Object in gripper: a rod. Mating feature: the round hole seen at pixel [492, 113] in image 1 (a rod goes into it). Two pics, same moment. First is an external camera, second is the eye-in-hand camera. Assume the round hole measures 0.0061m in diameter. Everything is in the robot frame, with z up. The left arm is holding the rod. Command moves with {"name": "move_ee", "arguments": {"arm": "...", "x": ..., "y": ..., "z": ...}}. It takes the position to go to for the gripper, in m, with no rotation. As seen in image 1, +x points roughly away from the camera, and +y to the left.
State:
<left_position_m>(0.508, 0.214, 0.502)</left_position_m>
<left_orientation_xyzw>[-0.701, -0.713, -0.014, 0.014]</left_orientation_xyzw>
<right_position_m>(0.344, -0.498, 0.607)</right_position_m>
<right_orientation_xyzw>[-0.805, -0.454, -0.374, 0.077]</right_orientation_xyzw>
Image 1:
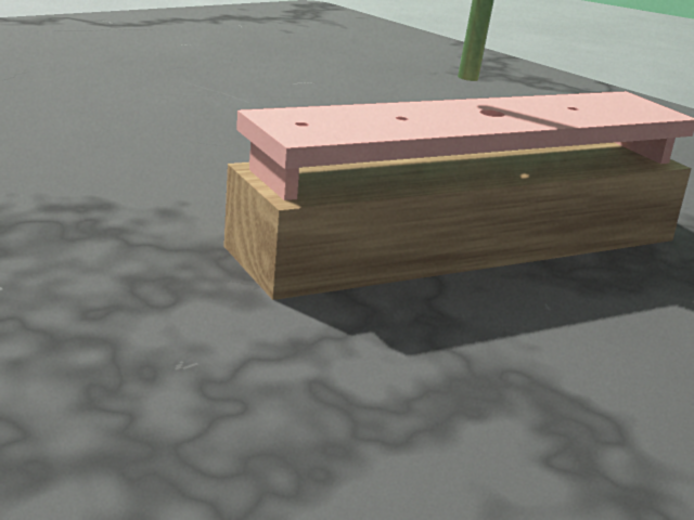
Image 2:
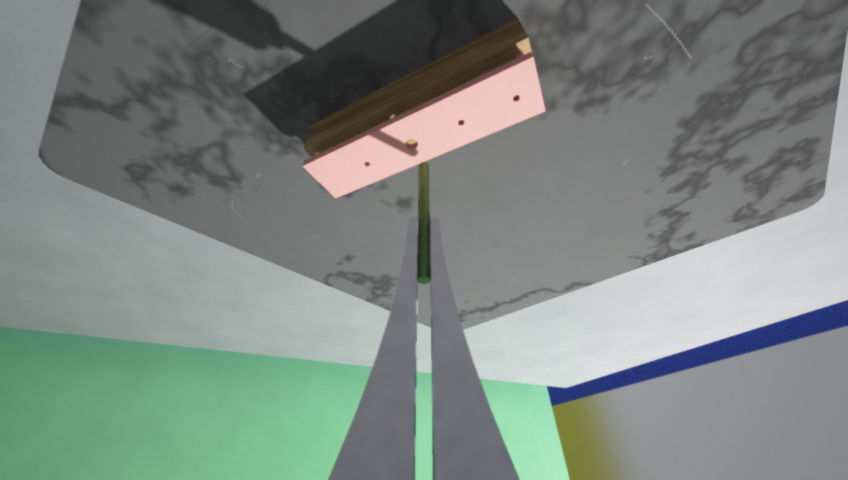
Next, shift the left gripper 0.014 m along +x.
{"name": "move_ee", "arguments": {"arm": "left", "x": 0.522, "y": 0.214, "z": 0.502}}
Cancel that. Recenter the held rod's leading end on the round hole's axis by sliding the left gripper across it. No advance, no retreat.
{"name": "move_ee", "arguments": {"arm": "left", "x": 0.500, "y": 0.208, "z": 0.502}}
